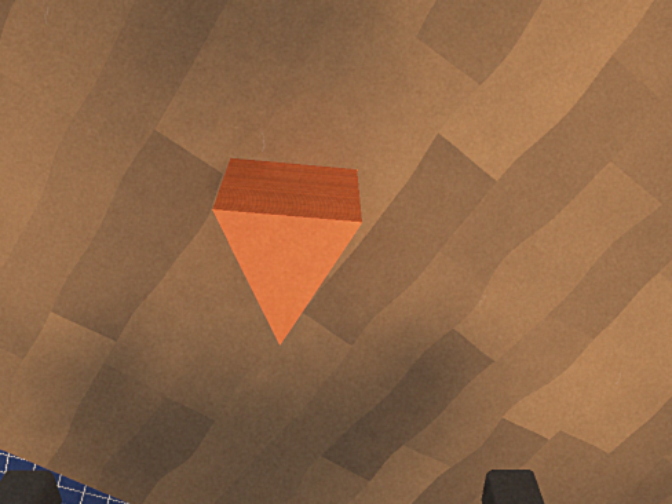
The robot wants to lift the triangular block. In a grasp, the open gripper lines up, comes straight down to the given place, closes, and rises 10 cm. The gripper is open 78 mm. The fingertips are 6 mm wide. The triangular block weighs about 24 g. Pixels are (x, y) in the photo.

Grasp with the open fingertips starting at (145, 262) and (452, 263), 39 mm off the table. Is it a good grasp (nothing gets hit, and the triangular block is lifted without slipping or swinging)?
No
